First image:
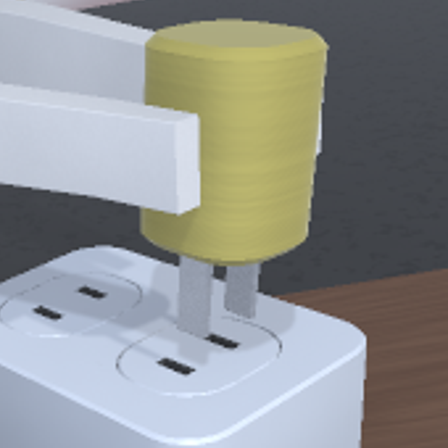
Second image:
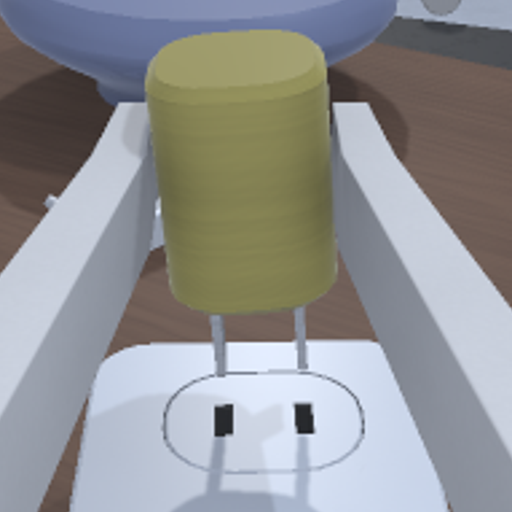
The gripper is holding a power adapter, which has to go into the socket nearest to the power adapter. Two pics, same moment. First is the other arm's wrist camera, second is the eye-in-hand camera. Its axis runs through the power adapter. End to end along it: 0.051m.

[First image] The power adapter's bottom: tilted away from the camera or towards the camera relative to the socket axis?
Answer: towards
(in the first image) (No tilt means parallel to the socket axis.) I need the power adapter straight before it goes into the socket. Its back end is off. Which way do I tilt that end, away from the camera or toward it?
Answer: Toward the camera.
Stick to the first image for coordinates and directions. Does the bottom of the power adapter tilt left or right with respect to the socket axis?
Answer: left
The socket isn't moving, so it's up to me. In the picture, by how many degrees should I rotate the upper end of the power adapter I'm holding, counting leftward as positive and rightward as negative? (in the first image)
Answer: 4°
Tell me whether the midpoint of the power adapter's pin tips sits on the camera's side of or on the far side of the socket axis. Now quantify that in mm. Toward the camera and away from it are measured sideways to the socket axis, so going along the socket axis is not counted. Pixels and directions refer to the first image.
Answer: camera's side, 2.7 mm
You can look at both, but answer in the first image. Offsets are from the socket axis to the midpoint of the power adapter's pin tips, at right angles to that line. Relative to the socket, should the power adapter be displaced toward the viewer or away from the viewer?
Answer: Away from the viewer
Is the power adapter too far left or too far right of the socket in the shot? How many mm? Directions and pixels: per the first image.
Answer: Right, 3.3 mm
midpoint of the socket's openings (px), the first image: (198, 353)
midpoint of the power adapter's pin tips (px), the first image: (216, 323)
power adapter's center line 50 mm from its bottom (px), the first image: (235, 38)
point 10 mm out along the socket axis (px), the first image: (197, 305)
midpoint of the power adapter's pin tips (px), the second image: (262, 363)
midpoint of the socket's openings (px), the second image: (264, 419)
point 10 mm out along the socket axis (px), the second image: (264, 367)
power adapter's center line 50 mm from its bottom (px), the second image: (235, 62)
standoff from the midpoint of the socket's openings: 7.6 mm
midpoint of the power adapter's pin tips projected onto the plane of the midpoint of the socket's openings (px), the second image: (262, 402)
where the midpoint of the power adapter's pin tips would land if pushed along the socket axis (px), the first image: (216, 360)
